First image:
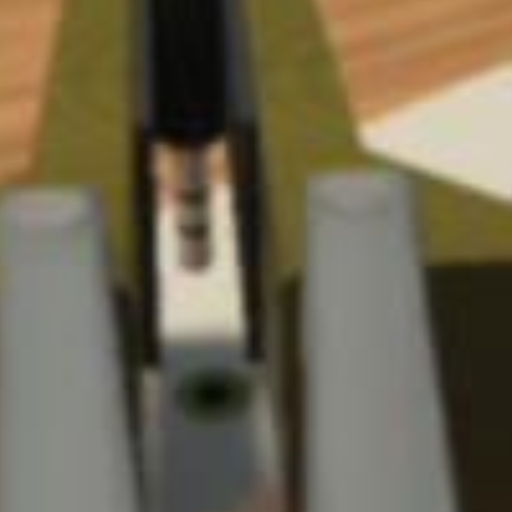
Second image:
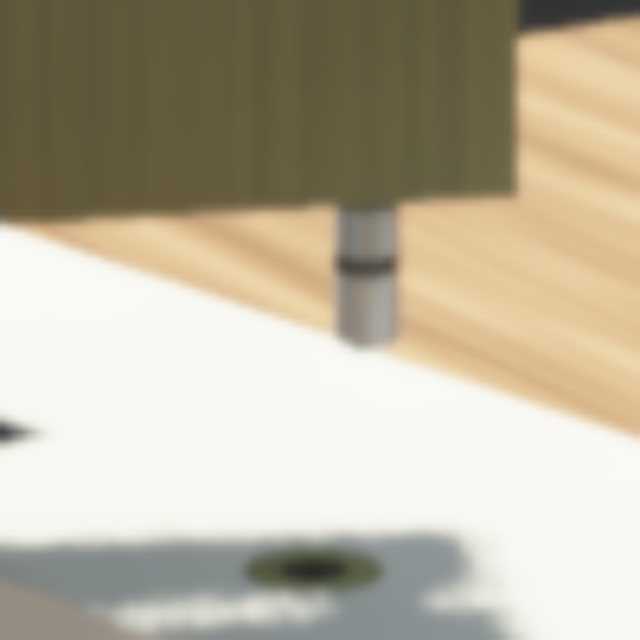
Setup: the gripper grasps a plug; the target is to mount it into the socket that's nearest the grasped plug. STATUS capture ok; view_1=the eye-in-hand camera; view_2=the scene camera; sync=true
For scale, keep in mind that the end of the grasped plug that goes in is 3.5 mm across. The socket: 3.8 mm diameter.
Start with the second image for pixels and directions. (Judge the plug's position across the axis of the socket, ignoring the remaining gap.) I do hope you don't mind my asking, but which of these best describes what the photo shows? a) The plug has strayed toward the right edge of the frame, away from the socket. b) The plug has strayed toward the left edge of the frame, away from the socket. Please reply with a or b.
a
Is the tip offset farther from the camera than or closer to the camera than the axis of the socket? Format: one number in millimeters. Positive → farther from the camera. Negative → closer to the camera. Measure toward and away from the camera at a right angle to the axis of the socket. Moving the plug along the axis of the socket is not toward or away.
1.6
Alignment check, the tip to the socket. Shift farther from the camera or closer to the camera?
closer
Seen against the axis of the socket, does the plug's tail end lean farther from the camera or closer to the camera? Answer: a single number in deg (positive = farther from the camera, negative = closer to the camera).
0
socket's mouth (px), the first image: [213, 394]
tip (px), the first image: [195, 266]
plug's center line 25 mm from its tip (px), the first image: [186, 20]
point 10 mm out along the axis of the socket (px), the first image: [210, 302]
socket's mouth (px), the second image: [313, 570]
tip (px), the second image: [366, 345]
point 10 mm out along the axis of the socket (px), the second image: [313, 388]
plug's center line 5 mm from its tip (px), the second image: [366, 253]
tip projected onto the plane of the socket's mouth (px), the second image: [365, 561]
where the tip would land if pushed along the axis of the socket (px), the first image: [200, 374]
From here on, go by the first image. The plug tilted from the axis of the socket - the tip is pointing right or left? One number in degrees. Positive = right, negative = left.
0
